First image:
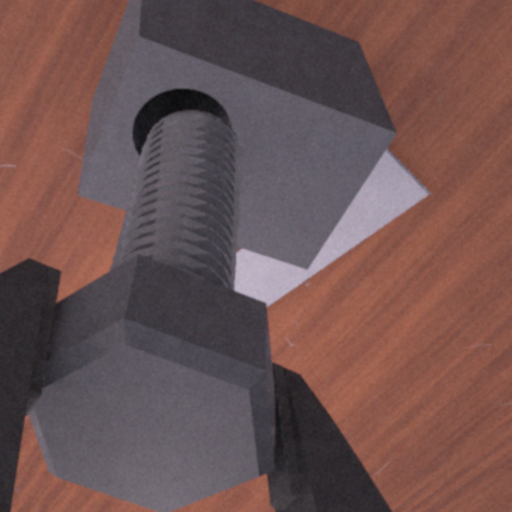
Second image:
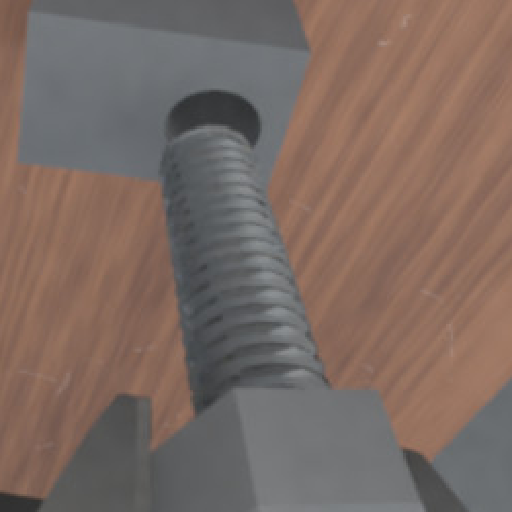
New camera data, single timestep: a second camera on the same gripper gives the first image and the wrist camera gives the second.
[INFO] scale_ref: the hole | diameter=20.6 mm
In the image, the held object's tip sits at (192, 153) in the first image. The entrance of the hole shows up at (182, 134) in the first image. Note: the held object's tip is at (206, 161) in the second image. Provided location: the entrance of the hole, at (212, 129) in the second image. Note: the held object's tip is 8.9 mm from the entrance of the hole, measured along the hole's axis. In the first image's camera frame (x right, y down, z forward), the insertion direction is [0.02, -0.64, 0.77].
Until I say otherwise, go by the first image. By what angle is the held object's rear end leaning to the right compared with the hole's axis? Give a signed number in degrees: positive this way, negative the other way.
-6
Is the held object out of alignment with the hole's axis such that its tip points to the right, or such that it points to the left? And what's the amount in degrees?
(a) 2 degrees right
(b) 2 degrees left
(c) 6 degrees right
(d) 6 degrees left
c
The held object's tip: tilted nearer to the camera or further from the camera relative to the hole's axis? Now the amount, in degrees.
Further, 2 degrees
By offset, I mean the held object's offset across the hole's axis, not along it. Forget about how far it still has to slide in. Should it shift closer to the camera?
No
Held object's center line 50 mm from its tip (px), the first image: (166, 317)
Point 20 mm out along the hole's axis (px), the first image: (182, 188)
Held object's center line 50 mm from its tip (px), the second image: (260, 395)
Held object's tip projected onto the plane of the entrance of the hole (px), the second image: (203, 133)
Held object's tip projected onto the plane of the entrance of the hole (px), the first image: (192, 130)
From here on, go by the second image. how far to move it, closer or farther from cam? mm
closer, 1.0 mm
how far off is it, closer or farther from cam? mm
farther, 1.0 mm
